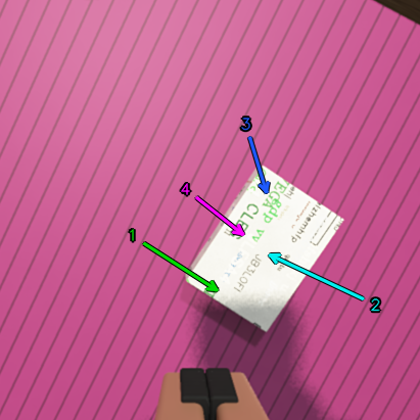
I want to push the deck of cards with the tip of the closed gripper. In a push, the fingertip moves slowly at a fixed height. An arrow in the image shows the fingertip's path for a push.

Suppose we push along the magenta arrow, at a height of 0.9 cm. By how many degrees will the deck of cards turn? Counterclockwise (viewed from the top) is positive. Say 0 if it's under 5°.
0
